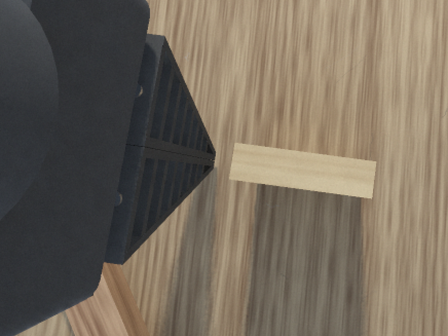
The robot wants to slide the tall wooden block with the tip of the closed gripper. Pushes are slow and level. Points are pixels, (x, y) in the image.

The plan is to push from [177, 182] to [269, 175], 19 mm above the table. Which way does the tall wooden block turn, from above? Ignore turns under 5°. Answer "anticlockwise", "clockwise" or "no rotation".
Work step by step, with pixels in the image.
In the image, it goes mostly right.
The center of mass is at [306, 172].
The push's line passes through the center of mass.
Pushing right, through the center of mass, slides it with almost no turn.
Answer: no rotation
